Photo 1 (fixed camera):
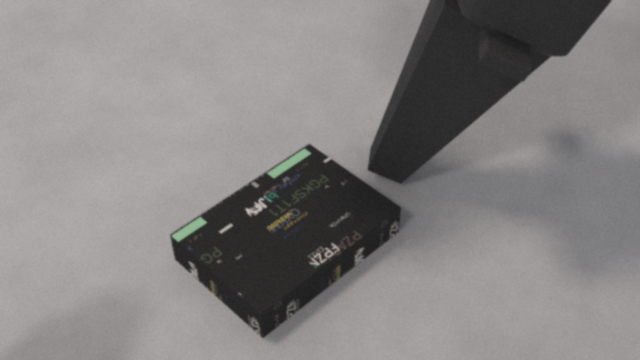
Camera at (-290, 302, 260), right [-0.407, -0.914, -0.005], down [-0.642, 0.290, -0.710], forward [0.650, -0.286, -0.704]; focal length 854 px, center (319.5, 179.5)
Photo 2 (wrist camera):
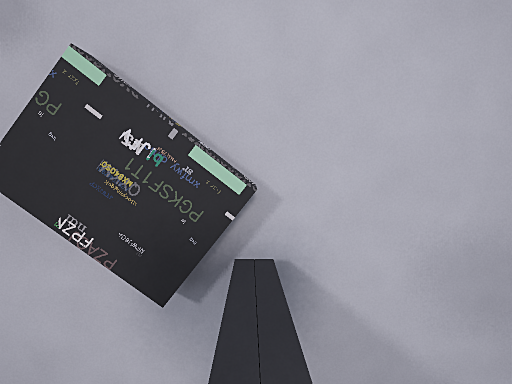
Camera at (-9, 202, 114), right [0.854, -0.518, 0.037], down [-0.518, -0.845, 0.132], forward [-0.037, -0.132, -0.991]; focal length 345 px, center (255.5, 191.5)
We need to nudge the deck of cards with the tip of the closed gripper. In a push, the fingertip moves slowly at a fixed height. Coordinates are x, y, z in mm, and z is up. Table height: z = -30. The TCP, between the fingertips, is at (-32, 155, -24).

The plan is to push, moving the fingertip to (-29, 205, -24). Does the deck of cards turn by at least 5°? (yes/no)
yes

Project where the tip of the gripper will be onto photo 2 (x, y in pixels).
(194, 164)

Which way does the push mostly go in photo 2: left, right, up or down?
up

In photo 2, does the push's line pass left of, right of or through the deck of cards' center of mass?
Right of it
